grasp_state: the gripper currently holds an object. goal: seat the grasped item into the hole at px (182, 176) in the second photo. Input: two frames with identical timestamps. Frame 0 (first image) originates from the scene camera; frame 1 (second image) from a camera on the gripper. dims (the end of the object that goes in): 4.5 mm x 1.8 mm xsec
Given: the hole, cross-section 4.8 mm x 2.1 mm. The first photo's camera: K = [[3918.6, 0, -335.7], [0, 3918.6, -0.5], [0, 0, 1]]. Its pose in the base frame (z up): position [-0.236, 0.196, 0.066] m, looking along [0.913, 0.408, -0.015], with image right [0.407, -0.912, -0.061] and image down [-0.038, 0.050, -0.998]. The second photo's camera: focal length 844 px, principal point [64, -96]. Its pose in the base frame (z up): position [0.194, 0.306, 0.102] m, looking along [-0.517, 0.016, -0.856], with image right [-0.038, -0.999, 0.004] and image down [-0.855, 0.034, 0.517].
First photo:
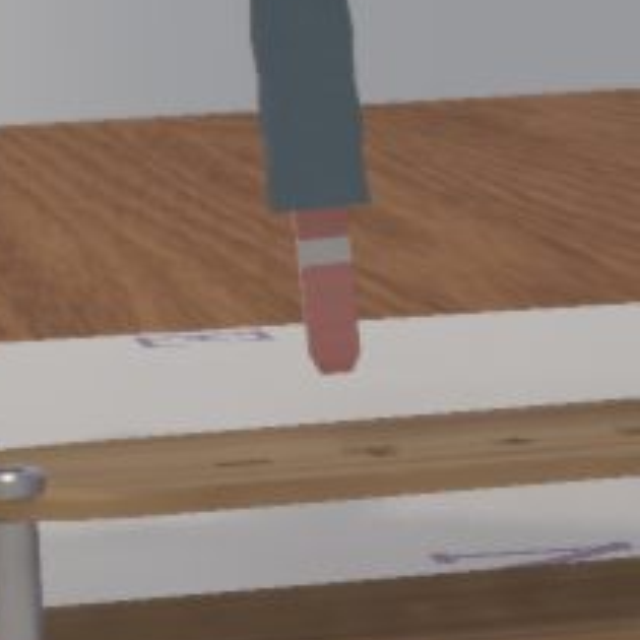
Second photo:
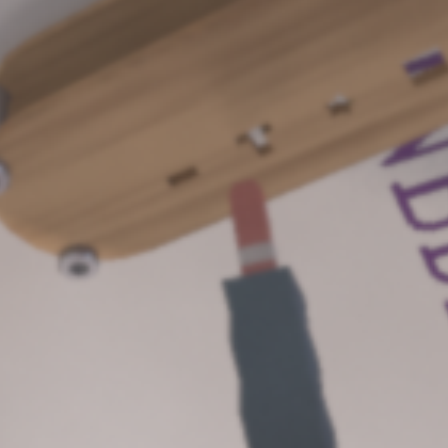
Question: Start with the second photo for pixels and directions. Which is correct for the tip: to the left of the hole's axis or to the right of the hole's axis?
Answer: Right
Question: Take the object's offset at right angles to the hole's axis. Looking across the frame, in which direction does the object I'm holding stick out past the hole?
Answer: To the right.
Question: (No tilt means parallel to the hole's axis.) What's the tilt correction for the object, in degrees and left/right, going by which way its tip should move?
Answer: 2.3° left
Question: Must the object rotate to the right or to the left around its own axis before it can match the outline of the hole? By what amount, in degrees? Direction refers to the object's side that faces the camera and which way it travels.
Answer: Can't tell exactly from this view: probably between 25.0 degrees left and 11.0 degrees right. A closer look or another angle would help.
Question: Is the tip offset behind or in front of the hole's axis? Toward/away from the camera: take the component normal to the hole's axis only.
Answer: In front
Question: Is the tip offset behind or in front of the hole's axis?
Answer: In front
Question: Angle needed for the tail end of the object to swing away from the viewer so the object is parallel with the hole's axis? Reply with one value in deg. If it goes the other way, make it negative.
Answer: -2.6
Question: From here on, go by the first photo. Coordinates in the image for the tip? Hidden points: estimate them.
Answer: [336, 372]
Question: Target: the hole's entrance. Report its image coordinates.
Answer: [242, 463]
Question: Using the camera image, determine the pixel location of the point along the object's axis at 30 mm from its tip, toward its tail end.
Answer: [301, 36]
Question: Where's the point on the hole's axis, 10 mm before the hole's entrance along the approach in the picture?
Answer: [236, 349]
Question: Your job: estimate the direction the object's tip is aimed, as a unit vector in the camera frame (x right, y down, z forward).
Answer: [0.11, 0.99, 0.05]
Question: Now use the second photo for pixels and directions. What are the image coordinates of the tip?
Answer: [244, 183]
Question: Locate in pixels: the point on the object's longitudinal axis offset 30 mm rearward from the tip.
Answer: [287, 422]
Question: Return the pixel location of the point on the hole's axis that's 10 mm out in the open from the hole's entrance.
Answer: [192, 235]
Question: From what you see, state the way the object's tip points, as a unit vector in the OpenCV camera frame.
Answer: [0.03, -0.56, 0.83]
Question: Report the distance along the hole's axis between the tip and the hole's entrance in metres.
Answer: 0.0071 m
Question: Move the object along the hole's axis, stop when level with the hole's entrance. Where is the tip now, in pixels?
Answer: [235, 143]
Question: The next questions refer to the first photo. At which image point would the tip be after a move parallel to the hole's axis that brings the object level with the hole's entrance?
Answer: [341, 452]
